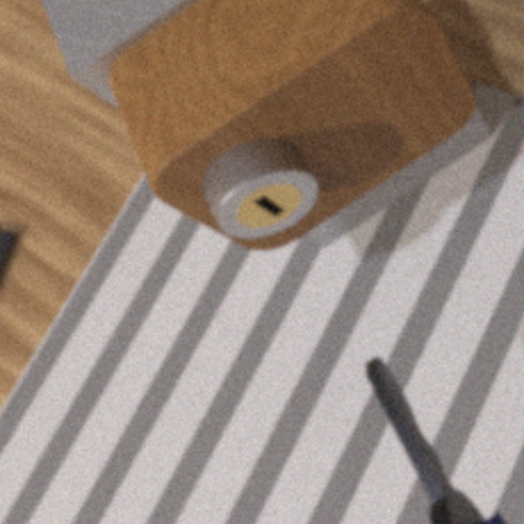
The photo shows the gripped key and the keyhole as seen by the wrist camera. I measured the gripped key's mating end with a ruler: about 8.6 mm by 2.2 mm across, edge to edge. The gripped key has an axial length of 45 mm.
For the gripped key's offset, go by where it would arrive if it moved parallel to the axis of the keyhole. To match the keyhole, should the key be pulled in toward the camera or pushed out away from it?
Pushed out
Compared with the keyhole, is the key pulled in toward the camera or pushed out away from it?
Pulled in
